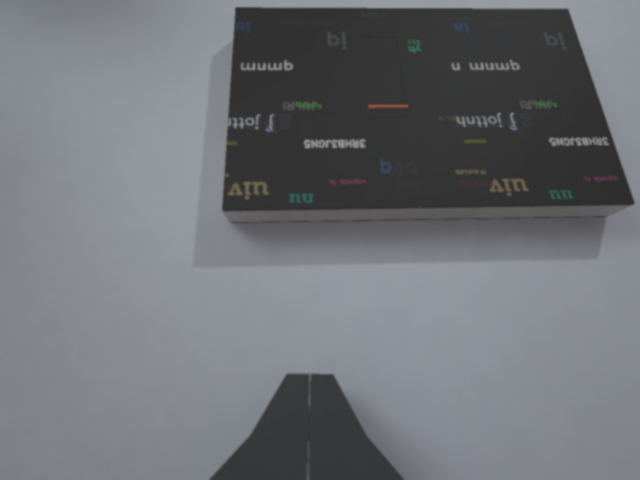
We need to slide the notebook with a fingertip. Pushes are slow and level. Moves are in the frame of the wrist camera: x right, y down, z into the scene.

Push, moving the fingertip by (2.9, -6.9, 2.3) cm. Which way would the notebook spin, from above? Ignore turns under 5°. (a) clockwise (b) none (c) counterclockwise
b

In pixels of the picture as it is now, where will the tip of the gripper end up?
(395, 161)

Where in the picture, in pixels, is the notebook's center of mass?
(412, 107)
